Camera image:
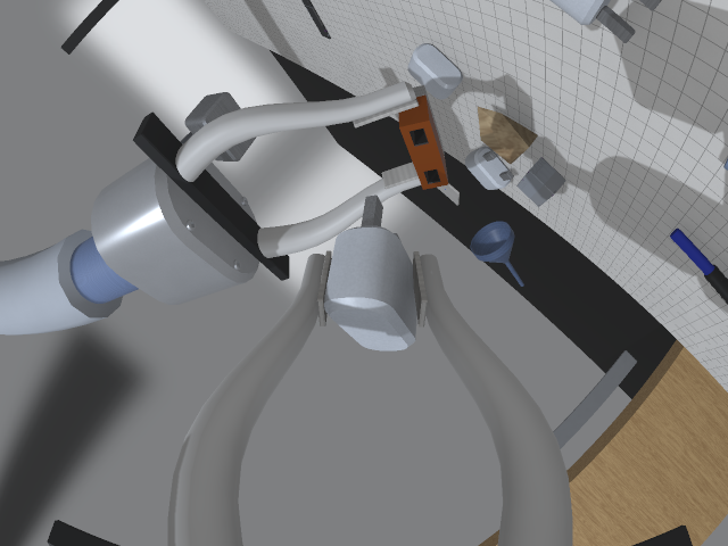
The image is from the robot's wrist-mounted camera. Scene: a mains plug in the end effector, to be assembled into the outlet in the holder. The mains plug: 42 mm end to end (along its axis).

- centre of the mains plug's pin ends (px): [385, 220]
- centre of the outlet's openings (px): [426, 158]
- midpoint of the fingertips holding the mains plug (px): [372, 263]
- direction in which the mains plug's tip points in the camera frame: [0.12, -0.86, 0.51]
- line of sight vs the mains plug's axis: 53°
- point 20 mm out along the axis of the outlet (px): [430, 197]
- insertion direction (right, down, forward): [0.03, -0.86, 0.51]
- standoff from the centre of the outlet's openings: 25.5 mm
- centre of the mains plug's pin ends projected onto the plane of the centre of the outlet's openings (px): [385, 169]
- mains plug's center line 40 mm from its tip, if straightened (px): [384, 325]
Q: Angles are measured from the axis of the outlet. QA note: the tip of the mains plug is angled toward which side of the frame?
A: Right
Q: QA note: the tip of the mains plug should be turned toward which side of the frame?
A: Left
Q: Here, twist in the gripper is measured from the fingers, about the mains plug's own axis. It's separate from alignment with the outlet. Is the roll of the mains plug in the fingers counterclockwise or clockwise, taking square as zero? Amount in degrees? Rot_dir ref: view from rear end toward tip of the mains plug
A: counterclockwise, 20°
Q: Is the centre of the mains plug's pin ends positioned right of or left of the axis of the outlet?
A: left
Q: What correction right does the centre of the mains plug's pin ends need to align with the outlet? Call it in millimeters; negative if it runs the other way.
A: +16.3
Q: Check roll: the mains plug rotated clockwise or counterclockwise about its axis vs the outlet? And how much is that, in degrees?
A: counterclockwise, 1°
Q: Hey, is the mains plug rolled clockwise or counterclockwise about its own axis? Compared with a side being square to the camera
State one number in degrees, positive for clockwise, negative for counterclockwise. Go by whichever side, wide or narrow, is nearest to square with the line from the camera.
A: -23
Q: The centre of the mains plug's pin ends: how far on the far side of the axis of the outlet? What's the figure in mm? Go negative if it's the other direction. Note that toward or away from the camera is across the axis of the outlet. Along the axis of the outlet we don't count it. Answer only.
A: +5.3
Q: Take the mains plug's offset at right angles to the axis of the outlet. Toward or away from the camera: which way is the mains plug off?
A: Away from the camera
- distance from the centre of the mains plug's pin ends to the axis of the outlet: 17.1 mm
